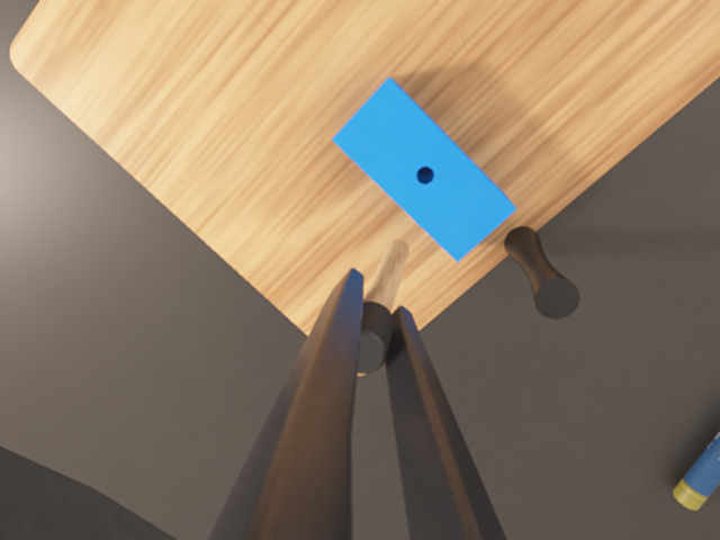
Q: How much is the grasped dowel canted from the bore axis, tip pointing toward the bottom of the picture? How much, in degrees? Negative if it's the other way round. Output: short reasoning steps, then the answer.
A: Tip at [398, 249]
50 mm back along its center line: [374, 313]
If it were straight, that would be at [393, 308]
The difference has a component of 6.5 px toward the bottom of the picture
At about 3.62 px/mm, that's 6.5 / 3.62 = 1.8 mm
Its back end leans asin(1.8 / 50) = 2° that way, so its tip points toward the top of the picture
Answer: -2
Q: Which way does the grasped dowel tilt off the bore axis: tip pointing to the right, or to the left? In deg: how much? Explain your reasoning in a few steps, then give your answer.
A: Tip at [398, 249]
50 mm back along its center line: [374, 313]
If it were straight, that would be at [393, 308]
The difference has a component of 18.8 px to the left
At about 3.95 px/mm, that's 18.8 / 3.95 = 4.8 mm
Its back end leans asin(4.8 / 50) = 6° that way, so its tip points to the right
Answer: 6° right
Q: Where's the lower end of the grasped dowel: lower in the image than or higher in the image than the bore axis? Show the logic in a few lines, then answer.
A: Tip at [398, 249], bore at [425, 175]
Gap along the axis ≈ 71.7 mm
Pushed straight in, it lands at [402, 202]
Its miss has a component of 27.4 px toward the bottom of the picture
Scale that way ≈ 2.19 px/mm
Offset = 27.4 / 2.19 = 12.5 mm
Answer: lower
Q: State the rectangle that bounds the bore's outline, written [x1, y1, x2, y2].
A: [416, 166, 434, 184]
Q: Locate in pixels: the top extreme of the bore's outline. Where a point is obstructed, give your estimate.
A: [425, 166]
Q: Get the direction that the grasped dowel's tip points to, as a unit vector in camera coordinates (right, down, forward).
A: [0.18, -0.36, 0.91]
